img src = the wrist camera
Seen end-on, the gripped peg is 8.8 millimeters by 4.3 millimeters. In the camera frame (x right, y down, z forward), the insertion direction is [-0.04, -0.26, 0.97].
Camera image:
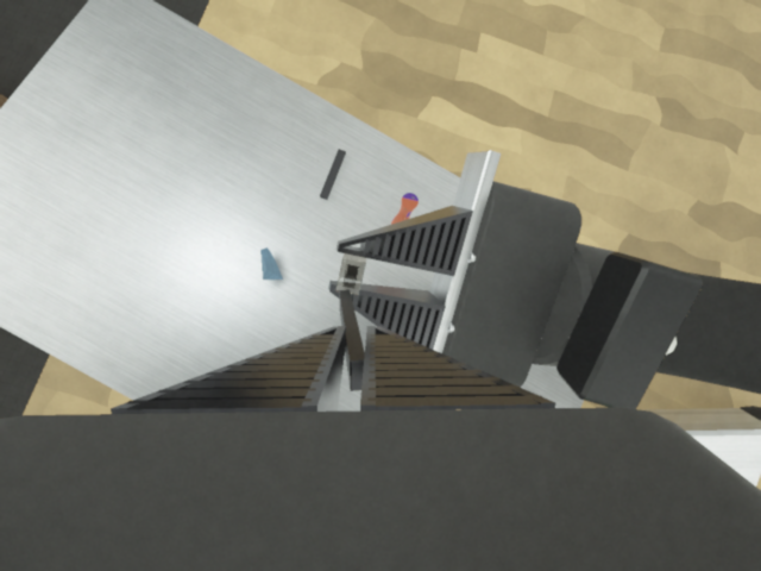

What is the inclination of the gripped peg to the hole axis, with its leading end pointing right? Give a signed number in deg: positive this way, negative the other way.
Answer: -8
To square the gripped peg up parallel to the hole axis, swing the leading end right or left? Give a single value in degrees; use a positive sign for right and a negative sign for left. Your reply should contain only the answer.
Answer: 8
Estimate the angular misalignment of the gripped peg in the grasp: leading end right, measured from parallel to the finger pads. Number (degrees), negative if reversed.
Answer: -8
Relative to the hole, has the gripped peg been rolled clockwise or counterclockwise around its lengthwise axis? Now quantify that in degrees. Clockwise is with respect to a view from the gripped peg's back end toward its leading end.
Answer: 12° counterclockwise
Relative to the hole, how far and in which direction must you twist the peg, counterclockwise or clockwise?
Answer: Twist it 12° clockwise.
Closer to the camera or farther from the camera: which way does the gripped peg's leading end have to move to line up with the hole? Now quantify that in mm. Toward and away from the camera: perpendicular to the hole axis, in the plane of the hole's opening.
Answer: 9.6 mm closer
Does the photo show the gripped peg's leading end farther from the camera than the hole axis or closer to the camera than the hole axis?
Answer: farther
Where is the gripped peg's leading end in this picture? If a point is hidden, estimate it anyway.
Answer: x=344, y=299
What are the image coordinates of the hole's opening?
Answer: x=350, y=276
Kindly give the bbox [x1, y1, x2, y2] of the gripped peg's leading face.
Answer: [340, 290, 348, 309]
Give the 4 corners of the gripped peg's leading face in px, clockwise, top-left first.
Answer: x=340, y=290, x=348, y=290, x=348, y=308, x=340, y=309
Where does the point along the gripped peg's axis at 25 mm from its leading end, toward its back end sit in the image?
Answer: x=348, y=324
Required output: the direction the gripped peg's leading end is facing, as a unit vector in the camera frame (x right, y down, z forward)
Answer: [-0.18, -0.29, 0.94]
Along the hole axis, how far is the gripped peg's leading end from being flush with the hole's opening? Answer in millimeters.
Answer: Unclear when looking along the axis: probably 0 to 12 mm. A side view would help.
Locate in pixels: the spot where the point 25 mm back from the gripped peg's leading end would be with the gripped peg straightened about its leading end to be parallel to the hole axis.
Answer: x=338, y=322
